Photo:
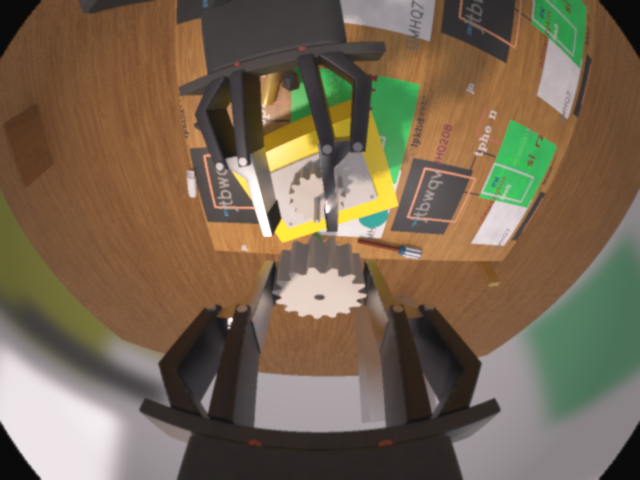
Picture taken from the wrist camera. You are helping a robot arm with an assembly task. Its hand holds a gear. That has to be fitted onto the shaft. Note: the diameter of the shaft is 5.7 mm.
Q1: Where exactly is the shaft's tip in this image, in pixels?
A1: [316, 221]

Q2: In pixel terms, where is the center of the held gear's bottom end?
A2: [319, 267]

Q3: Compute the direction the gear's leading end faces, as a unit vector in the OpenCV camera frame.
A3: [0.00, -0.69, 0.73]

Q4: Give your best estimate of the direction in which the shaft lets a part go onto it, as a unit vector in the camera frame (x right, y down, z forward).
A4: [0.00, -0.69, 0.73]

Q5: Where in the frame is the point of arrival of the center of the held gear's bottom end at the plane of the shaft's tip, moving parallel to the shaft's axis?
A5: [319, 216]

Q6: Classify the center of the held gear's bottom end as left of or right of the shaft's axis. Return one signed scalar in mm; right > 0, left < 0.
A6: 2.3

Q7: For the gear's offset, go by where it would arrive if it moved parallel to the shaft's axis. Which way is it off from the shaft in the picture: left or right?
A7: Right

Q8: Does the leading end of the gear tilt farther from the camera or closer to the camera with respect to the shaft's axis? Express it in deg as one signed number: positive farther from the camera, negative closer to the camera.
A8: 0

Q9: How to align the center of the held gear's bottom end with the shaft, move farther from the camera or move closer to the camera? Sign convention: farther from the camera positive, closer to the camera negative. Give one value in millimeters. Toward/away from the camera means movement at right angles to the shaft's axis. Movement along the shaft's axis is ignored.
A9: 5.3
